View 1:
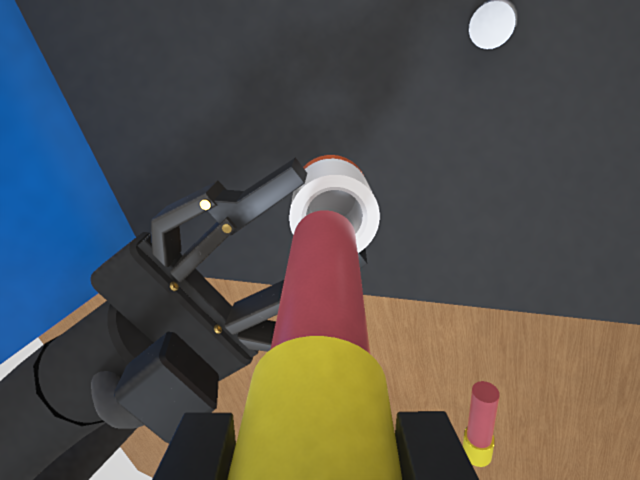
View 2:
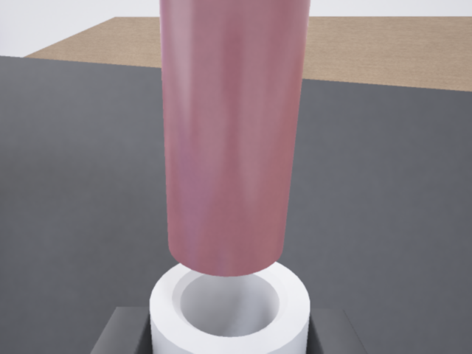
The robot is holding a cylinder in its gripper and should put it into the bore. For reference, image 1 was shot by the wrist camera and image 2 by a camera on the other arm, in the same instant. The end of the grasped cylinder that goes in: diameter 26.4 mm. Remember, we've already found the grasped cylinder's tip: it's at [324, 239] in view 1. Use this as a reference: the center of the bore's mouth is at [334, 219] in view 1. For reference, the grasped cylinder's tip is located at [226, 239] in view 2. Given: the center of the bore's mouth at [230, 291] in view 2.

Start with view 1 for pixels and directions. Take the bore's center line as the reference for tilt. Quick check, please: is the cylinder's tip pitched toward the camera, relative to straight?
Yes

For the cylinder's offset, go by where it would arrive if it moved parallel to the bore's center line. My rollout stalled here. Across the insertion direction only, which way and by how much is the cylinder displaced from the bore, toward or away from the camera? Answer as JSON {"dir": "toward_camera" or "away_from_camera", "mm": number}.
{"dir": "away_from_camera", "mm": 1.9}

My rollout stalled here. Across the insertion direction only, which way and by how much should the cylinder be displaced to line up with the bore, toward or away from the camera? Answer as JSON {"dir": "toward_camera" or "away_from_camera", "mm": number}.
{"dir": "toward_camera", "mm": 1.9}

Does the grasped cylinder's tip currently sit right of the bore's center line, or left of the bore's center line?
left

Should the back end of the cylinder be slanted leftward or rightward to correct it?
It should be slanted rightward.

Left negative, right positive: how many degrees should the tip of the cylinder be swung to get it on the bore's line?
-2.9°

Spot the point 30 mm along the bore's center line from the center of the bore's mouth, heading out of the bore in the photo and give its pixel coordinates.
[338, 245]

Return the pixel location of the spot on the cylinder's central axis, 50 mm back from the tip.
[321, 312]

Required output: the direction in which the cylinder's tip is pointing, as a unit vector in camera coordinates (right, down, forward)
[0.04, -0.45, 0.89]

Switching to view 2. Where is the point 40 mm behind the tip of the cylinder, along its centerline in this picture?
[232, 54]

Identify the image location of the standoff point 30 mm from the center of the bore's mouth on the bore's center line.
[231, 184]

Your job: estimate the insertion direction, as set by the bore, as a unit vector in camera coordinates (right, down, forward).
[-0.01, 0.97, 0.26]

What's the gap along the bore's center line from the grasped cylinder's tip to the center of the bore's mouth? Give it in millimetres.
18.3 mm

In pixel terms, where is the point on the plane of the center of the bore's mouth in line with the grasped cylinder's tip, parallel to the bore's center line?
[225, 305]

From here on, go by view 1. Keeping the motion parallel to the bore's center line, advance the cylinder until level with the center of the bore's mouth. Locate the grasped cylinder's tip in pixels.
[323, 224]
